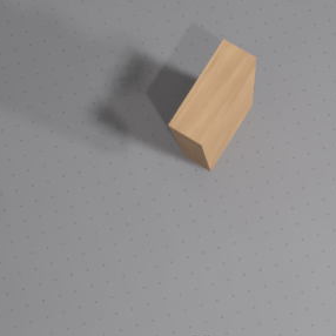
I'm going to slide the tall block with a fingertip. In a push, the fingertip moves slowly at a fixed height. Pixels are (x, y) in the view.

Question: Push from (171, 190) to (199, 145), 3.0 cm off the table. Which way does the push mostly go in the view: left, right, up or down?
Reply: up

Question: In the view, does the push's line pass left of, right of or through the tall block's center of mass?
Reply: Through it

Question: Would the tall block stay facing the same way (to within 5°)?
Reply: Yes
